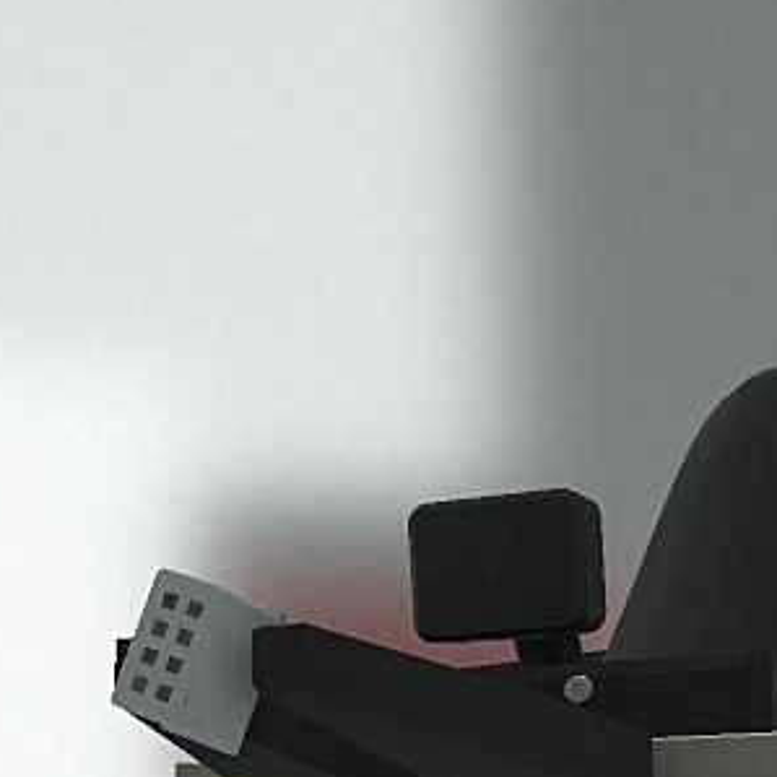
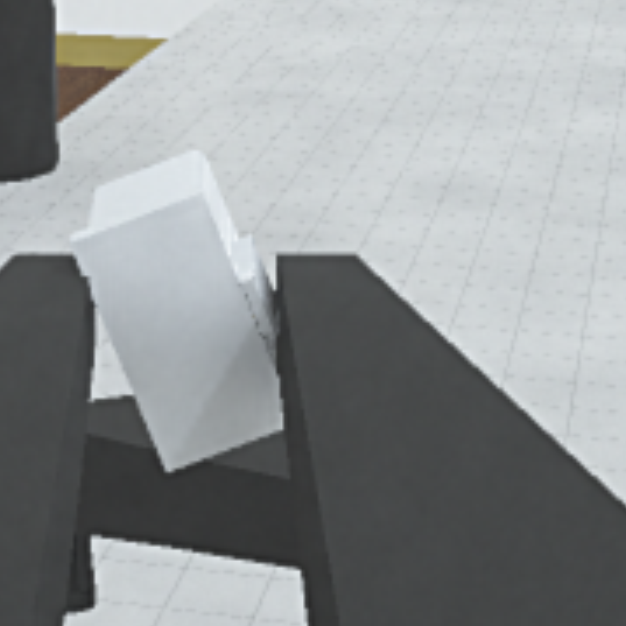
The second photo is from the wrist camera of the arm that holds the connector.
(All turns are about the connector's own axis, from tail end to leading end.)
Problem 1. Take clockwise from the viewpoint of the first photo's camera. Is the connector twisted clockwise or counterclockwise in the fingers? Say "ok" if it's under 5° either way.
Clockwise
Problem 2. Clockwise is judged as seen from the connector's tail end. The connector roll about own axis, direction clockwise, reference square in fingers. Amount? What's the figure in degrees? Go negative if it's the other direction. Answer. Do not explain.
-22
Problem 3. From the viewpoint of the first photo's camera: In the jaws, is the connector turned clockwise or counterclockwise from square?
Clockwise
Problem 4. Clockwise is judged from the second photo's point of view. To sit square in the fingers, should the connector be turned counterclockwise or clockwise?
Clockwise
